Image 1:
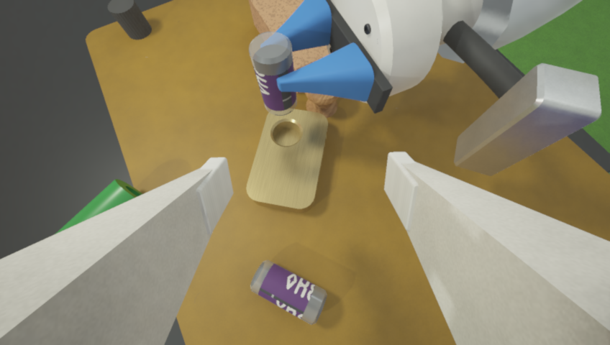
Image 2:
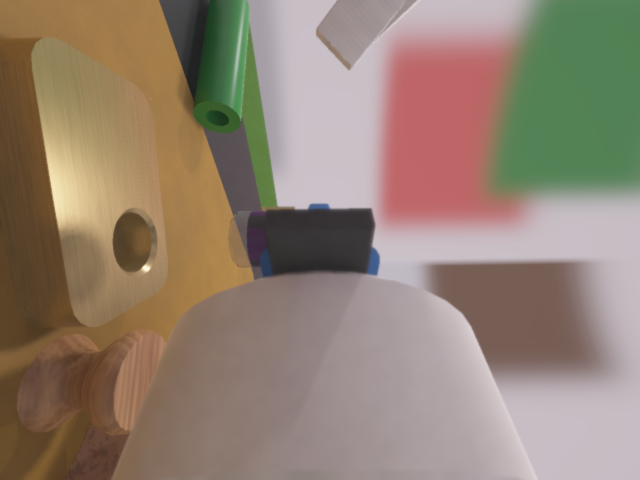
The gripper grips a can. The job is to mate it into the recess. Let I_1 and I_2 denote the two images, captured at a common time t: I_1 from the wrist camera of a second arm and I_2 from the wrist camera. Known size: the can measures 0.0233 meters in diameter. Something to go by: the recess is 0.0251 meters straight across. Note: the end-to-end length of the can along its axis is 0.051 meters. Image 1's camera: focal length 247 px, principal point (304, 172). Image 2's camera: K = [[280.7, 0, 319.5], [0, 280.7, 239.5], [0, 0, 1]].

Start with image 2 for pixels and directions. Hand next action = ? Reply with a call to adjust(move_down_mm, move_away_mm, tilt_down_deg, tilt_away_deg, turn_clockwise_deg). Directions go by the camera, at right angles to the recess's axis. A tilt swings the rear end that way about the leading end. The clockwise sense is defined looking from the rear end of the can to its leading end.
adjust(0.4, -0.1, 0, 0, 0)

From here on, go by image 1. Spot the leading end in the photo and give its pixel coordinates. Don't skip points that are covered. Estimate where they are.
(281, 103)

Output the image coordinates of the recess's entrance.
(286, 132)

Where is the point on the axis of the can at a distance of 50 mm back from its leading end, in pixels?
(269, 45)

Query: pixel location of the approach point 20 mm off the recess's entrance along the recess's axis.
(284, 119)

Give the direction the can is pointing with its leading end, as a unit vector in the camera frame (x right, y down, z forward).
[0.03, 0.36, 0.93]

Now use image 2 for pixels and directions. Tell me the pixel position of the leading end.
(235, 239)

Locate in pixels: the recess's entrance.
(137, 242)

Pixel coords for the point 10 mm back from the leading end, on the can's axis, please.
(259, 239)

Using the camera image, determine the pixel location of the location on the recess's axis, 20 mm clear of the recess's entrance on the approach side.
(185, 241)

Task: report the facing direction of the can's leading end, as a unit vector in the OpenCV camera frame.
[-1.00, 0.02, -0.01]

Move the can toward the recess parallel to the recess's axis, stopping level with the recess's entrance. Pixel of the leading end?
(137, 241)

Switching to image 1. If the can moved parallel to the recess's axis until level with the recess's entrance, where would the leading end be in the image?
(286, 132)
